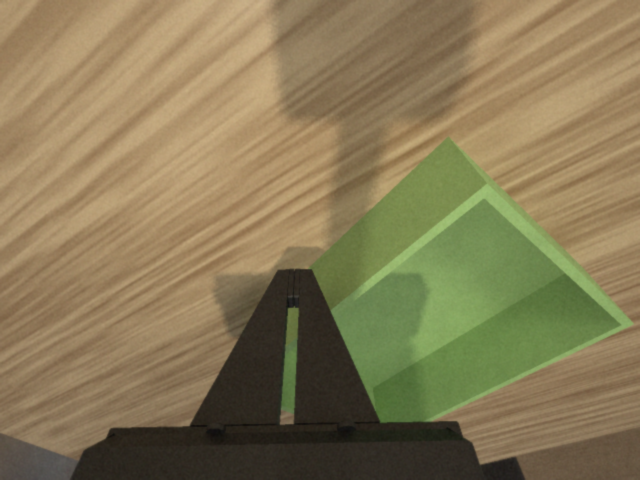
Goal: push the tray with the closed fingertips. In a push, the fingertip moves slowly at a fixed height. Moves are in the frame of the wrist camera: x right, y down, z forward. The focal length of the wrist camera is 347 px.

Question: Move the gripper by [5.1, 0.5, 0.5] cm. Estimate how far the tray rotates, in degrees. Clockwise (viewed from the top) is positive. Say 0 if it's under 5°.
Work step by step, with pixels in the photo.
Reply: The push goes from [295, 273] to [405, 284].
In the photo, it goes mostly right.
The center of mass is at [403, 317]. Projected to the push's height, it's at [409, 339].
The push's line passes above the center of mass.
Pushing right, above the center of mass, turns it clockwise.
Answer: 20
